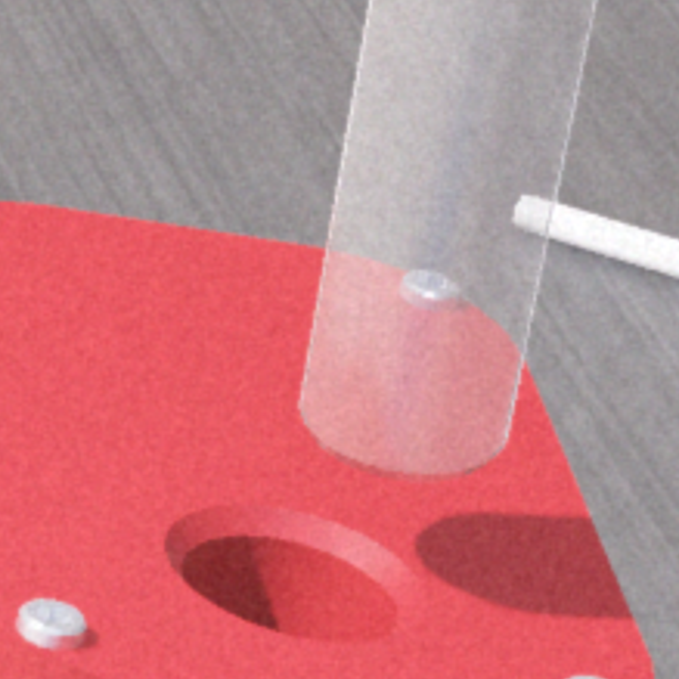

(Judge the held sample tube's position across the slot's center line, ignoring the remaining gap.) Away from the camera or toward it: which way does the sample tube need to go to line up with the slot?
toward

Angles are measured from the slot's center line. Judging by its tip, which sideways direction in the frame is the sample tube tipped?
Right

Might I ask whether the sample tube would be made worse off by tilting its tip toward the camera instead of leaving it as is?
No

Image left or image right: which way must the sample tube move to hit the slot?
Image left

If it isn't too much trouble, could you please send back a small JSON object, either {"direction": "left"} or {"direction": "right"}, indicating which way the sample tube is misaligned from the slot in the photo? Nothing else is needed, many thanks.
{"direction": "right"}

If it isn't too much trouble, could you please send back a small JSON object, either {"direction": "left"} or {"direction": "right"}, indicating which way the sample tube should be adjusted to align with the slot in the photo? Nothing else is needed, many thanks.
{"direction": "left"}
